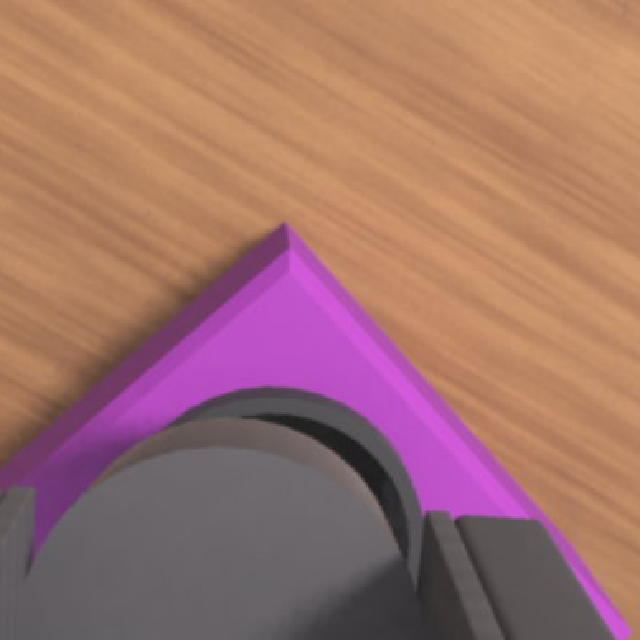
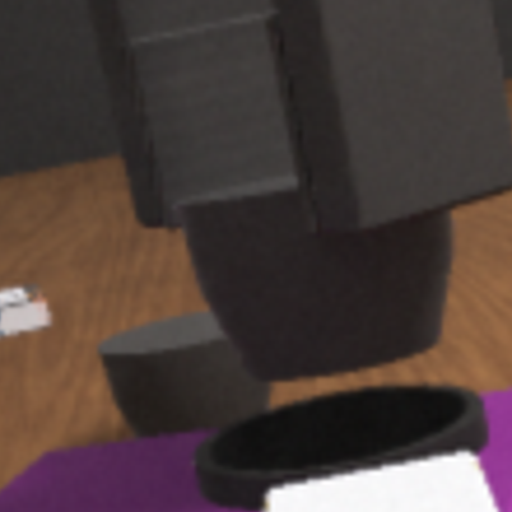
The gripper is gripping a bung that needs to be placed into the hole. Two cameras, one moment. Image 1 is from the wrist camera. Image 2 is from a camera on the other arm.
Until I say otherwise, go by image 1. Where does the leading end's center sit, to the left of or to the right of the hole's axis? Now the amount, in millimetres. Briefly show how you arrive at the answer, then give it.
Leading end at (238, 532), hole at (270, 548)
Gap along the axis ≈ 7.0 mm
Pushed straight in, it lands at (239, 504)
Its miss has a component of 31.2 px to the left
Scale that way ≈ 8.87 px/mm
Offset = 31.2 / 8.87 = 3.5 mm
Final answer: 3.5 mm left

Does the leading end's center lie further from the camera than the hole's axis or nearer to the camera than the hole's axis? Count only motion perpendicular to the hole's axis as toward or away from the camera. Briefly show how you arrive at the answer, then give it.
Image 1: leading end at (238, 532), hole at (270, 548)
Image 2: leading end at (344, 356), hole at (338, 426)
Let g be the gap along the axis, d the offset away from image 1's camera, and s the offset to the right in image 1
s ≈ -3.5 mm
In image 1 it looks -1.7 mm out along the axis: 0.44 g + 0.9 d + 0.03 s = -1.7
In image 2 it looks 8.2 mm out along the axis: 0.97 g - 0.14 d - 0.21 s = 8.2
Solving: g = 6.9 mm, d = -5.2 mm
Final answer: Nearer

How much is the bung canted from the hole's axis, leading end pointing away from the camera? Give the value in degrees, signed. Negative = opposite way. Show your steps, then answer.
Leading end at (238, 532)
20 mm back along its center line: (222, 629)
If it were straight, that would be at (232, 636)
The difference has a component of 7.4 px nearer to the camera
At about 10.96 px/mm, that's 7.4 / 10.96 = 0.7 mm
Its rear end leans asin(0.7 / 20) = 2° that way, so its leading end points further from the camera
Final answer: +2

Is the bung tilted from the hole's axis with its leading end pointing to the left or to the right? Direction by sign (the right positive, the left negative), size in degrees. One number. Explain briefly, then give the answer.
Leading end at (238, 532)
20 mm back along its center line: (222, 629)
If it were straight, that would be at (232, 636)
The difference has a component of 10.1 px to the left
At about 11.83 px/mm, that's 10.1 / 11.83 = 0.9 mm
Its rear end leans asin(0.9 / 20) = 3° that way, so its leading end points to the right
Final answer: +3
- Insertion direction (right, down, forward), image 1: [-0.05, -0.15, 0.99]
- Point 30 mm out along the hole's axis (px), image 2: (291, 181)
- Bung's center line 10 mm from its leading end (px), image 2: (329, 277)
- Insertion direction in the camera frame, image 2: [0.18, 0.97, 0.17]
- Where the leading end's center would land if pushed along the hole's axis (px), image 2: (354, 410)
